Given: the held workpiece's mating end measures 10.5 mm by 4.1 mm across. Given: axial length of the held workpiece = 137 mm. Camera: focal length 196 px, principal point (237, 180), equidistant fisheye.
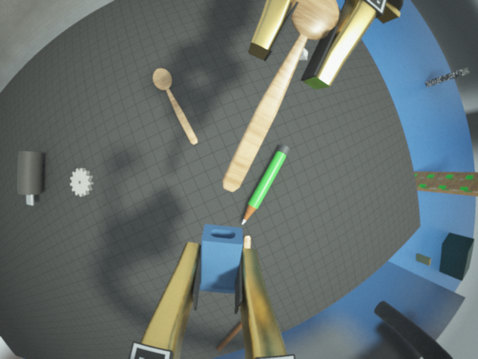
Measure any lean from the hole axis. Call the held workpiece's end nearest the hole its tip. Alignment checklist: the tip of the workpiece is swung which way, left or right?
left

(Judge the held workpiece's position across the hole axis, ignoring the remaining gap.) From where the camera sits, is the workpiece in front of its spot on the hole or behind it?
behind

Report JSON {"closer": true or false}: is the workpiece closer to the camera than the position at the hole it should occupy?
{"closer": false}

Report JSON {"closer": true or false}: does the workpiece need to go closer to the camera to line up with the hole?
{"closer": true}

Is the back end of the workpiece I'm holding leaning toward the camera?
No.

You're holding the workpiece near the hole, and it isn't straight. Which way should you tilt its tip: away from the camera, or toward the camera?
away

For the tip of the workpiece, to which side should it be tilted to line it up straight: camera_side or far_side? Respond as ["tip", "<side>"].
["tip", "far_side"]
